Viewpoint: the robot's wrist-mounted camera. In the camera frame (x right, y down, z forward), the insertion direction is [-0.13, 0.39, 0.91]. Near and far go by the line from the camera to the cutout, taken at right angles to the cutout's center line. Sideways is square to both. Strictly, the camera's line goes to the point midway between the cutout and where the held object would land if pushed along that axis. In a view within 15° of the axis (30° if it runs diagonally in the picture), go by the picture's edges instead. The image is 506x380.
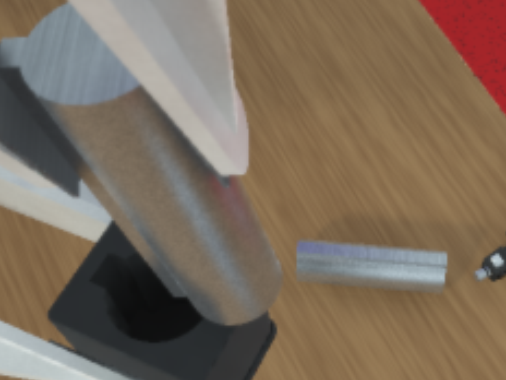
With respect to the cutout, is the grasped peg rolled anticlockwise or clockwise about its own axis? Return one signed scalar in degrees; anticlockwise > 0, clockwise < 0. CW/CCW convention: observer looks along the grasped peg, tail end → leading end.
25

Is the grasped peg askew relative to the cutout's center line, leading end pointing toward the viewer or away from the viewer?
toward

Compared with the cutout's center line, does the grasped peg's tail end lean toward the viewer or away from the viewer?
away

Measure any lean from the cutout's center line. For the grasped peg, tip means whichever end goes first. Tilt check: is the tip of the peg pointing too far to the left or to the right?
right

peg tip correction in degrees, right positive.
-9

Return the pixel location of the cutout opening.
[158, 293]

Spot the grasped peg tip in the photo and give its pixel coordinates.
[236, 282]

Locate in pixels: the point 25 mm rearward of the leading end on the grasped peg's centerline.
[195, 213]

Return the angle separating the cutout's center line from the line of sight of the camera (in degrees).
25

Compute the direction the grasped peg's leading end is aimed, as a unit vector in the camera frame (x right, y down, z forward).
[0.06, 0.44, 0.90]

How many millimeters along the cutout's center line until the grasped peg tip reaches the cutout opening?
6.3 mm
